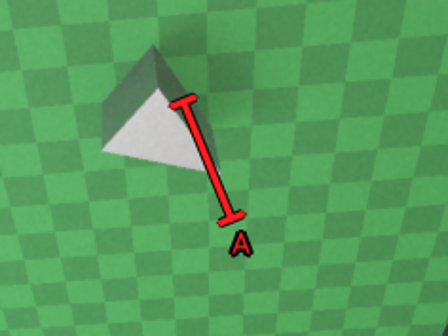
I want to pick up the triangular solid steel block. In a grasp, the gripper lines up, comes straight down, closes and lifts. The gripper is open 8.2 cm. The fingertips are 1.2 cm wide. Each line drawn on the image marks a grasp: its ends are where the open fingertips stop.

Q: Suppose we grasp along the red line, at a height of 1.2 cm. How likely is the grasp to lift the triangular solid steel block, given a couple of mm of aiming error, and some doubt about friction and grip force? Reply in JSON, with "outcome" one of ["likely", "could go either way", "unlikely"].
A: {"outcome": "unlikely"}
